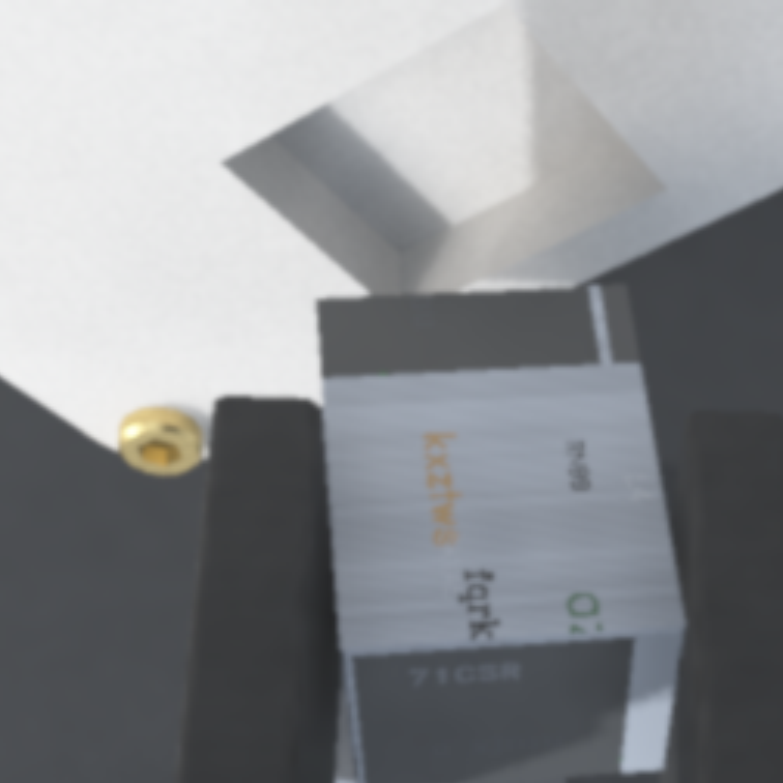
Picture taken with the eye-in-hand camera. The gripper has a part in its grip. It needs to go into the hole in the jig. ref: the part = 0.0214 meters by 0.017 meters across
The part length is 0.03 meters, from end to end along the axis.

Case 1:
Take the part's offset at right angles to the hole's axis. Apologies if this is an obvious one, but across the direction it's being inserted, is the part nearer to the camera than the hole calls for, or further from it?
further

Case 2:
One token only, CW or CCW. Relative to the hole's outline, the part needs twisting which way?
CCW

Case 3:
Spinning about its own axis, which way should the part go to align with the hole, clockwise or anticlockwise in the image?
It should go anticlockwise.

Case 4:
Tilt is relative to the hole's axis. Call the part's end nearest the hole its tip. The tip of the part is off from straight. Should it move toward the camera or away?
toward

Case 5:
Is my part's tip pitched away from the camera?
Yes.

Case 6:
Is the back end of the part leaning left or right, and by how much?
Right, 4.3°

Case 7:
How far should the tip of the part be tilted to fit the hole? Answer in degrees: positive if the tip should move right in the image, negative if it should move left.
+4.3°

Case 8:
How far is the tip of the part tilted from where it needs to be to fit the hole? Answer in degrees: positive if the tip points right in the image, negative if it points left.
-4.3°

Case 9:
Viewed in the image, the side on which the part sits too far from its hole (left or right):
Right
